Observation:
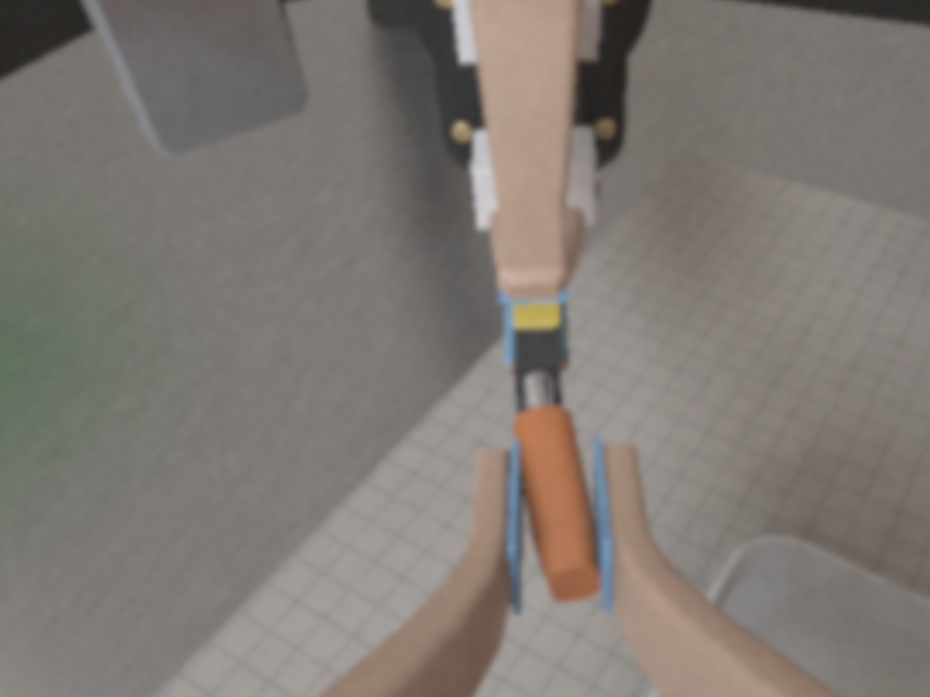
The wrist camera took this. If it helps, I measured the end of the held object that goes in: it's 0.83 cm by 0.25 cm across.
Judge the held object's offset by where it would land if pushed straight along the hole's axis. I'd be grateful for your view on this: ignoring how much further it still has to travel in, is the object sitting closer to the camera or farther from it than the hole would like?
closer

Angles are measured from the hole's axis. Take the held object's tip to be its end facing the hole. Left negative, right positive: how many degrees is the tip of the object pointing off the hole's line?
-8°

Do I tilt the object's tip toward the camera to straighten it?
No.

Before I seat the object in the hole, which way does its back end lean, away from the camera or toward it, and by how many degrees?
Away from the camera, by 6 degrees.
